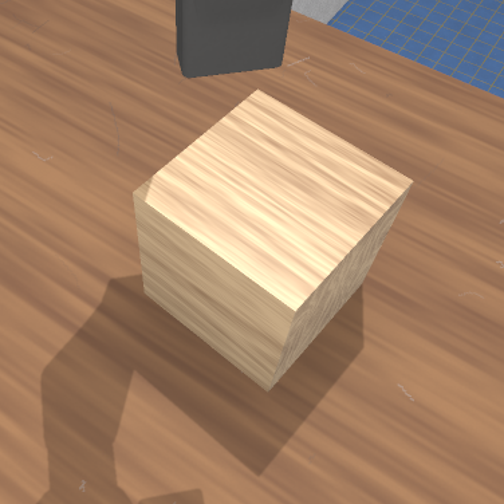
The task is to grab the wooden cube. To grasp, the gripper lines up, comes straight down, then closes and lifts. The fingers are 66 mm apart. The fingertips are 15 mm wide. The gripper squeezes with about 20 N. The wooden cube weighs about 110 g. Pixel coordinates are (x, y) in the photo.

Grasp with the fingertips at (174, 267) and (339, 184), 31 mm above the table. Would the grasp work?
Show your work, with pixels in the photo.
Way in: a finger hits the wooden cube at (178, 227).
Answer: No
